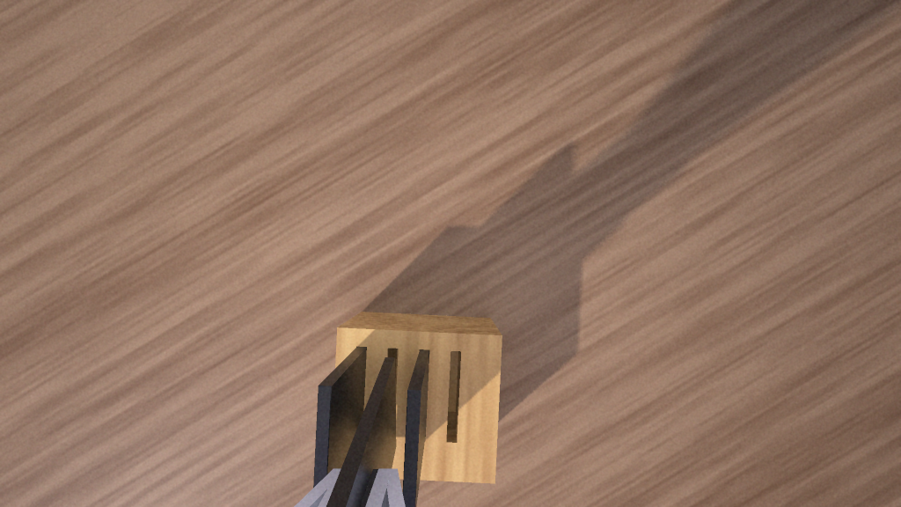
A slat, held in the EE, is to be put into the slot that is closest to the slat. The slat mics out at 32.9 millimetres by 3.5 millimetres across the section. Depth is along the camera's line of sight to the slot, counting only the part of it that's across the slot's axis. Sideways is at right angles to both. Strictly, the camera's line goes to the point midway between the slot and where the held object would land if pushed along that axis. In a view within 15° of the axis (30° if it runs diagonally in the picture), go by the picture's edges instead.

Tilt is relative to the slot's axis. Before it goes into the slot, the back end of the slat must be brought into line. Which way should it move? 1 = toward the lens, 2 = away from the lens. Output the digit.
1

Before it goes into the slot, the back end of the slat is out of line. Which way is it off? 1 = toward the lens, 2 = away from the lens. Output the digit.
2

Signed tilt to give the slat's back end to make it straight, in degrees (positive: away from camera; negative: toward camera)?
-5°

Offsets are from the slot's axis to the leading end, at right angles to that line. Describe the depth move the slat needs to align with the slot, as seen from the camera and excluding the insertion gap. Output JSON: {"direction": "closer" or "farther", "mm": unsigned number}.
{"direction": "closer", "mm": 1.4}

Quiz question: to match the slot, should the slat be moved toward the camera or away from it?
Toward it

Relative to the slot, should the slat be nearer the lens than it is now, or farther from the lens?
Nearer

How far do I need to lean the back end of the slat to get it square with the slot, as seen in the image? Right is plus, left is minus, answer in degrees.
-3°

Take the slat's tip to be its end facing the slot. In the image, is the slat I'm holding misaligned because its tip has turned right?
No

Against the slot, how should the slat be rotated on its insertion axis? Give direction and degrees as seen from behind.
Clockwise 3°

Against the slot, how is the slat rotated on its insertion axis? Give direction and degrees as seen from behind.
Anticlockwise 3°

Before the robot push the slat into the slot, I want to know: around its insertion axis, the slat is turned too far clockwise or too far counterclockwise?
Too far counterclockwise

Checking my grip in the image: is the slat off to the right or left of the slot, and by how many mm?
Right, 1.1 mm

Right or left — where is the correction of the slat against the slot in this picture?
Left
